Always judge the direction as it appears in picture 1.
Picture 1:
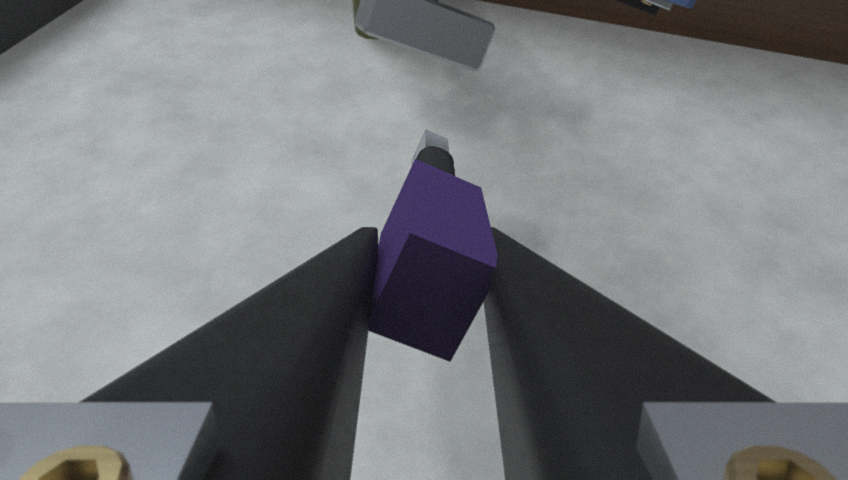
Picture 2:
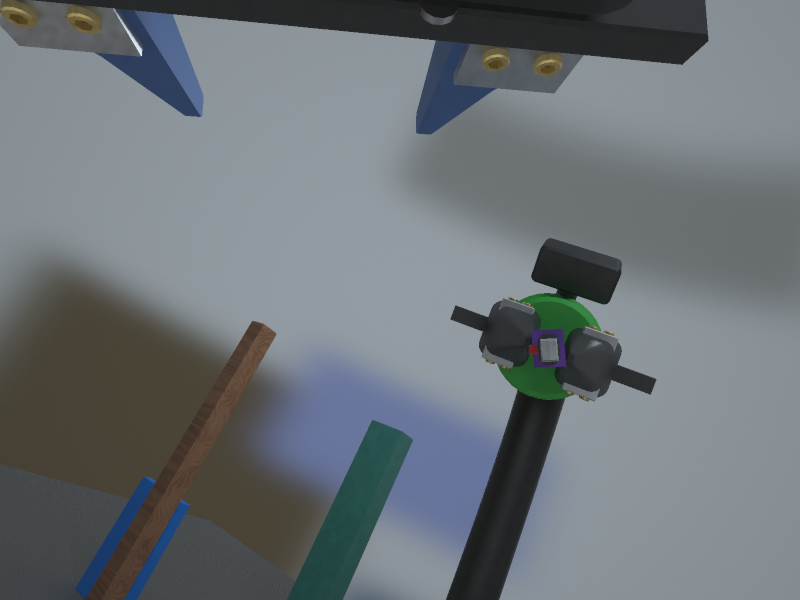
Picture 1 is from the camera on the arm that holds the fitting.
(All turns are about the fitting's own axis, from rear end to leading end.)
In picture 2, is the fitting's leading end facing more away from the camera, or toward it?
Toward

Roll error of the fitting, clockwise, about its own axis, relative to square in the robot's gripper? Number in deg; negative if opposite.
24.2
